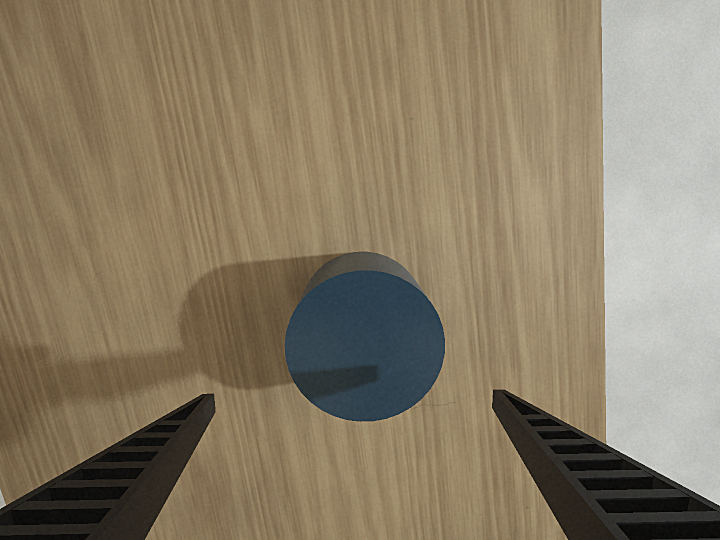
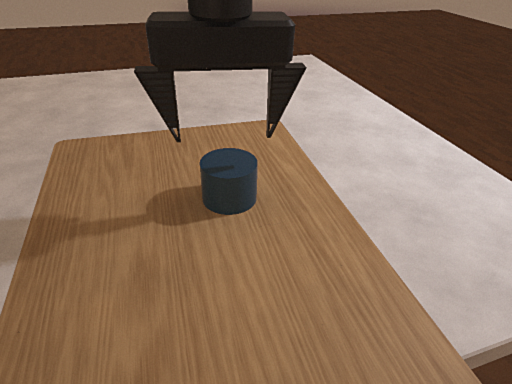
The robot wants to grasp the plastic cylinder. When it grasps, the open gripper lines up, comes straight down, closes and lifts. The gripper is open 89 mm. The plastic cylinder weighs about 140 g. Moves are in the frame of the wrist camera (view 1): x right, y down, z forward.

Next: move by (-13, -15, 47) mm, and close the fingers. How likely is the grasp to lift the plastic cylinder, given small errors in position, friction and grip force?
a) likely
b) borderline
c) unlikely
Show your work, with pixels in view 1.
Open fingertips: (225, 331) and (427, 329)
Their height above the table: 31 mm
Way in: a finger hits the plastic cylinder at (444, 337).
Answer: c

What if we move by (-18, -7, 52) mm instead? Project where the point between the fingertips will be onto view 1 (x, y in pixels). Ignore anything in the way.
(316, 347)

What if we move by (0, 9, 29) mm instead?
(354, 399)
